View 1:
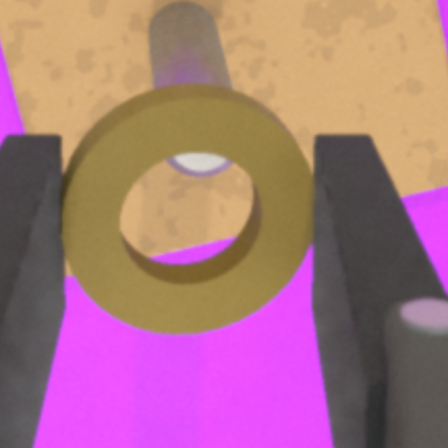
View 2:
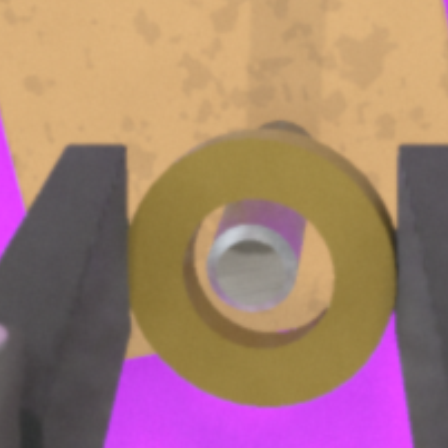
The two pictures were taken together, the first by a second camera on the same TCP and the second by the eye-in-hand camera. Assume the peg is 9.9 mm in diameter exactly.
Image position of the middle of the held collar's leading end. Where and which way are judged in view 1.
(184, 200)

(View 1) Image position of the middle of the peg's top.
(202, 140)

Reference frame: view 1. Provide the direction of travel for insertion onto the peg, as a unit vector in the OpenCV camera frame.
[-0.07, -0.24, 0.97]

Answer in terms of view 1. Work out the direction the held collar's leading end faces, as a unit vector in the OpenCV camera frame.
[-0.18, -0.29, 0.94]

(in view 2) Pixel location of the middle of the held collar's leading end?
(267, 260)

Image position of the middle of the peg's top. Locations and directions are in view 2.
(250, 272)

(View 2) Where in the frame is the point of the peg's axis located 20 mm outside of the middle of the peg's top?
(230, 350)

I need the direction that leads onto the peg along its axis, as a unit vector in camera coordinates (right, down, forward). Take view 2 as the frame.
[0.07, -0.17, 0.98]

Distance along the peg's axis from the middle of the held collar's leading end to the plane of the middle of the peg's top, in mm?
7.2 mm

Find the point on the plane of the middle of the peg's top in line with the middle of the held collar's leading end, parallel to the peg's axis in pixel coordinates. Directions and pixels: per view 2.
(273, 235)

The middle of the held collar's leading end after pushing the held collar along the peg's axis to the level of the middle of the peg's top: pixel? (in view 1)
(181, 175)

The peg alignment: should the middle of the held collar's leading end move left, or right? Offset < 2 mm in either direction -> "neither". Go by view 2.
neither

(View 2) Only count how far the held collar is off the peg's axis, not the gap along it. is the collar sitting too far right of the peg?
yes

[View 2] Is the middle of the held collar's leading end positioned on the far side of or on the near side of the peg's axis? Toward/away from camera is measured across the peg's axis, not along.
near side

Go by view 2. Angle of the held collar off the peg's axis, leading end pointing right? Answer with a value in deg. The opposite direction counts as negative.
7

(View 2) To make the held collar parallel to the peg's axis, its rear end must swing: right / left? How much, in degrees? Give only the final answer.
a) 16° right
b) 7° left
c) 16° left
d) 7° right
d
